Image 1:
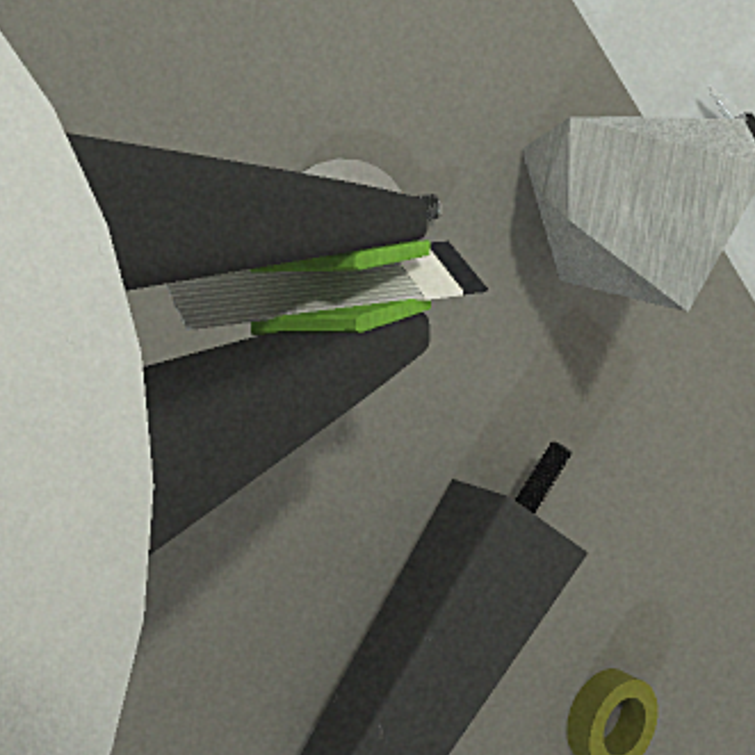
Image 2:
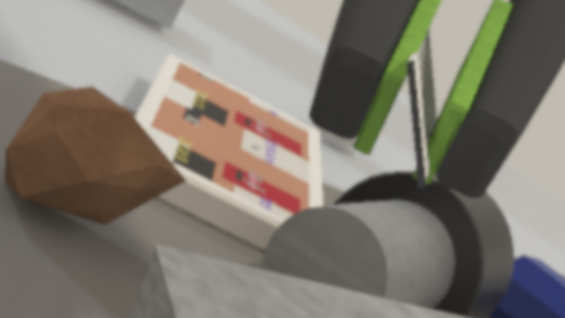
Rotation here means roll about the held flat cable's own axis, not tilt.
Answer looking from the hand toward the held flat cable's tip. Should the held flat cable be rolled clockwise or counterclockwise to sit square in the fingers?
counterclockwise

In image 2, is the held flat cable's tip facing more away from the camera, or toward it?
toward
